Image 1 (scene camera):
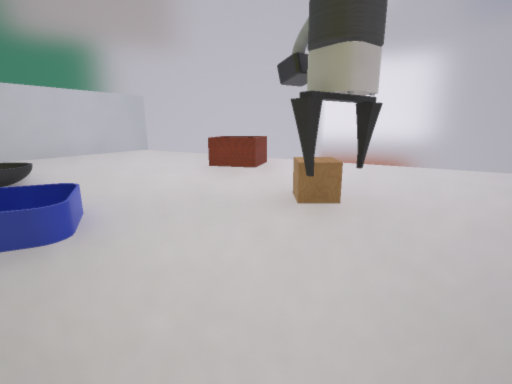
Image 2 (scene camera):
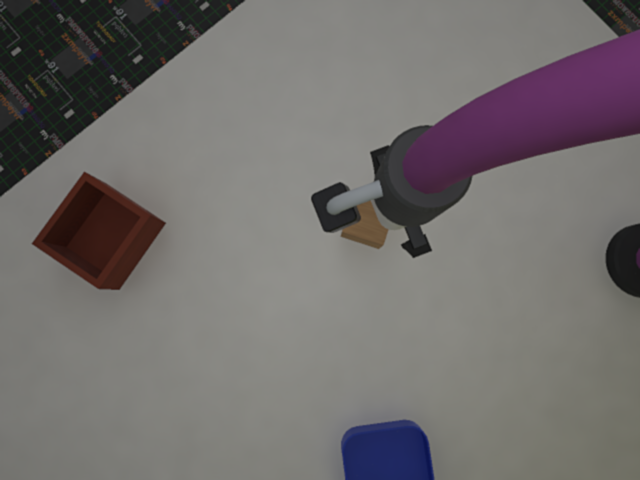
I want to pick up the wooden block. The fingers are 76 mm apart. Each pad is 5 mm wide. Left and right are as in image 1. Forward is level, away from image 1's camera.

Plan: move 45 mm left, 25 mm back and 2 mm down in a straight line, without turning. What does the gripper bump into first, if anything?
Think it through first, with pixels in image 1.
Path of the gripper's tip: [336, 171] to [296, 178]
Height above the table: 33 mm to 31 mm
After 28 mm, a finger hits the wooden block at [338, 160].
Answer: The wooden block
